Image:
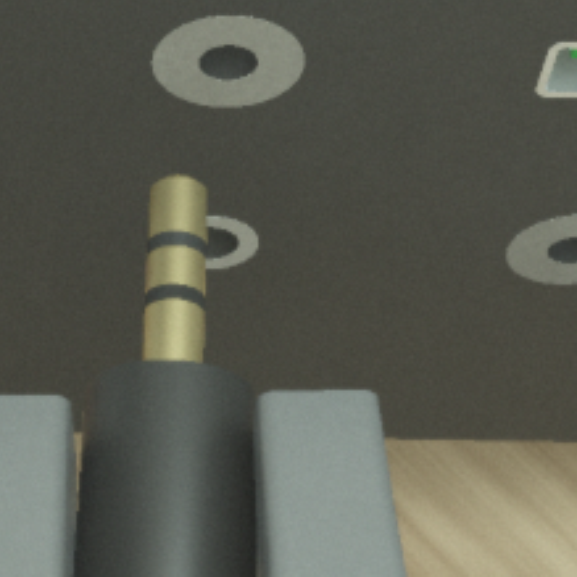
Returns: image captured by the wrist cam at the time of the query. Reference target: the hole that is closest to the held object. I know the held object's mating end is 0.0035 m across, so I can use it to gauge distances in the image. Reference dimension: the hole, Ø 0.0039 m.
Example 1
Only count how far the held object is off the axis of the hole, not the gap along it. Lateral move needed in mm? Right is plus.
3 mm

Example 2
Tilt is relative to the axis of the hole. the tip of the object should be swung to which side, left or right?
left
